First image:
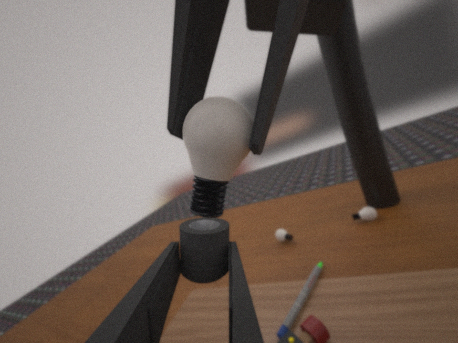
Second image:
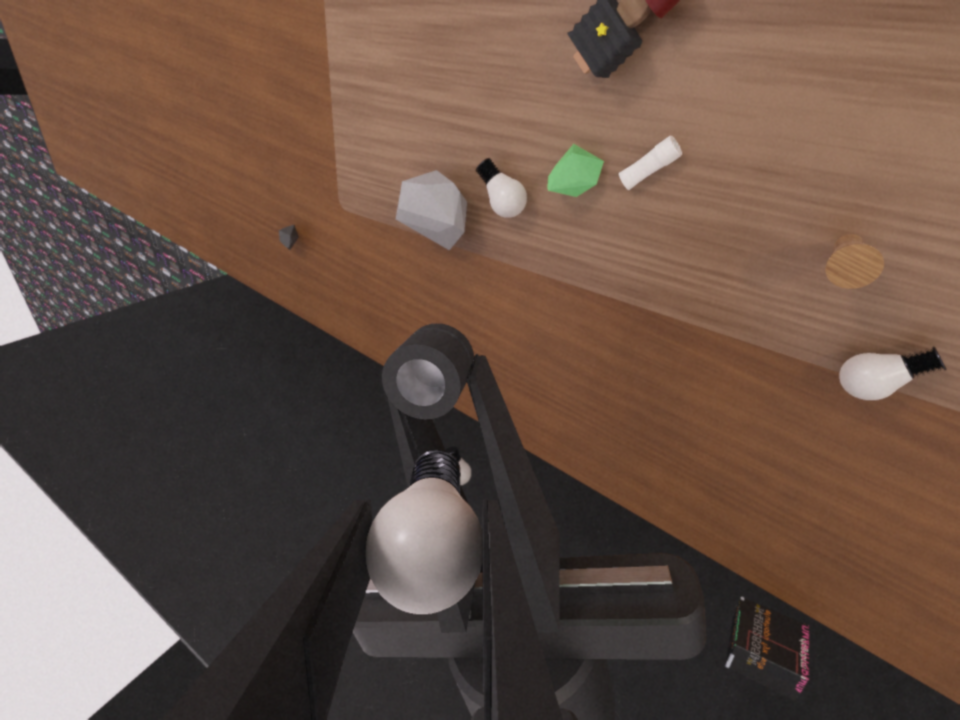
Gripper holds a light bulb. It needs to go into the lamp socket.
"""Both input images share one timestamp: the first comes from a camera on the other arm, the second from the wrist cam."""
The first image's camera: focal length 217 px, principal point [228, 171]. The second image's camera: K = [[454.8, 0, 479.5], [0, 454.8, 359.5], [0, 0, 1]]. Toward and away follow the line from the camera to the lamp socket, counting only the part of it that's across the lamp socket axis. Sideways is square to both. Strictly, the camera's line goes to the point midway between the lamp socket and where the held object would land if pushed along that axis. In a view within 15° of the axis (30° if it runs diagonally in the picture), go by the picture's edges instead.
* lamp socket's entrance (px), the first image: [204, 224]
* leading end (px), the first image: [205, 211]
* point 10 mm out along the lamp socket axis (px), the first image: [204, 204]
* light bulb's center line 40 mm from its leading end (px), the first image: [223, 106]
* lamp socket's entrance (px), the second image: [420, 383]
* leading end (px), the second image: [437, 469]
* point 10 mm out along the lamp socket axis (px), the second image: [409, 397]
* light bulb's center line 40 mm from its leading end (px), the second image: [420, 582]
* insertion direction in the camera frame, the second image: [0.18, -0.35, 0.92]
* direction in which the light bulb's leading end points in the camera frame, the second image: [0.00, -0.35, 0.94]
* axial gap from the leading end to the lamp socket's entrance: 0.013 m
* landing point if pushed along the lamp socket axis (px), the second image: [448, 446]
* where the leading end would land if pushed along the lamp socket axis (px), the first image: [206, 243]
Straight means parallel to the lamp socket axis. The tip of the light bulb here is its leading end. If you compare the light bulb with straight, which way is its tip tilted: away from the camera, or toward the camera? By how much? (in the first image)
Away from the camera, 3 degrees
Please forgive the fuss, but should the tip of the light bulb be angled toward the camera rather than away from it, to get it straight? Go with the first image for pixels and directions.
Yes
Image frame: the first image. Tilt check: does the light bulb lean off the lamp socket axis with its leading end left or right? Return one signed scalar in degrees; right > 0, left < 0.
-10
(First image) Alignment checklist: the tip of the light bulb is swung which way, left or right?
left
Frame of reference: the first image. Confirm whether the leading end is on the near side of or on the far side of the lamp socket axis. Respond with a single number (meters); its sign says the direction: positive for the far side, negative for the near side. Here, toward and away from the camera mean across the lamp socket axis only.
-0.022
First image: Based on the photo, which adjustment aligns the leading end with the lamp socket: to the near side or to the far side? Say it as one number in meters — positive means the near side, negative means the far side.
-0.022
